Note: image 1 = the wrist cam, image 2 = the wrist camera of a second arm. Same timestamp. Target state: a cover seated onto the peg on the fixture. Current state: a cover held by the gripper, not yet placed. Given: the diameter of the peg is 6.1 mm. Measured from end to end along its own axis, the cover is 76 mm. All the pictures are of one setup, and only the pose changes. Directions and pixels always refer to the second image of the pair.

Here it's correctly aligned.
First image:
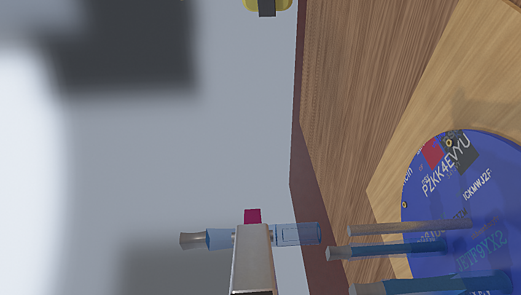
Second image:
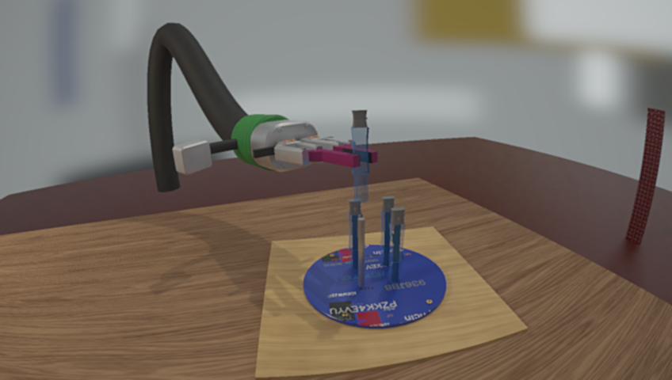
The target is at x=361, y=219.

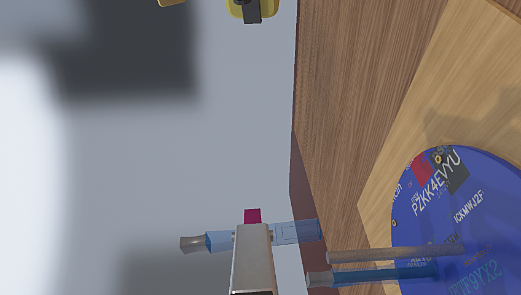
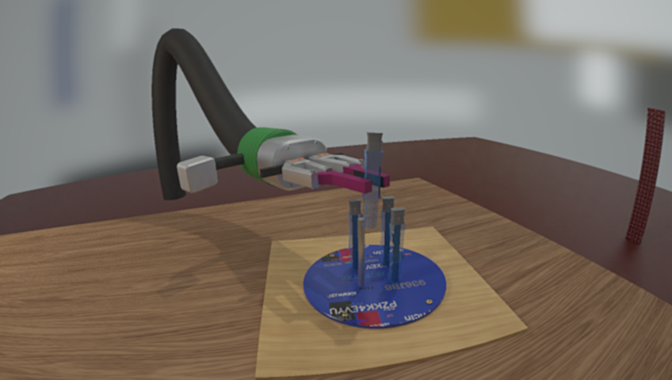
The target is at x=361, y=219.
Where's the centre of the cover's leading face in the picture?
x=369, y=226
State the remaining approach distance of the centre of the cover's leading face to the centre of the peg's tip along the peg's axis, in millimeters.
1 mm

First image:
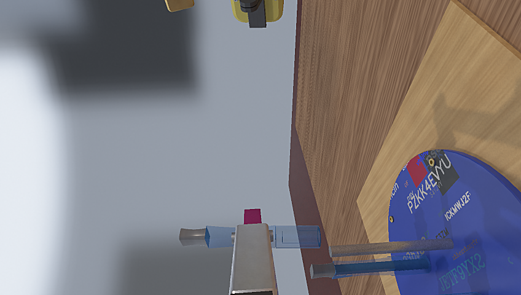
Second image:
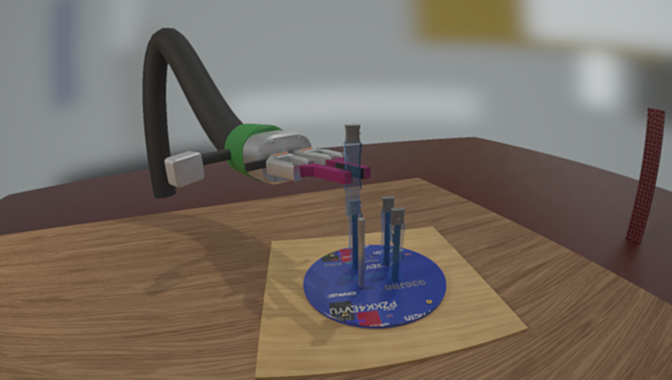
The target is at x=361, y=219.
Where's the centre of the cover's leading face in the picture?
x=352, y=215
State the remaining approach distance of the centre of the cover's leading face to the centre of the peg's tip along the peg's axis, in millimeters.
7 mm
